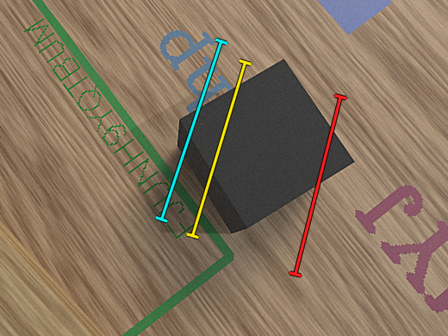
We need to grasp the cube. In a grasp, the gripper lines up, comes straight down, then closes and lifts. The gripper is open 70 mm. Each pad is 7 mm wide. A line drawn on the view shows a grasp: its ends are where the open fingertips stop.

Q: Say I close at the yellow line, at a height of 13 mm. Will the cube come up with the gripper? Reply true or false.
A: false
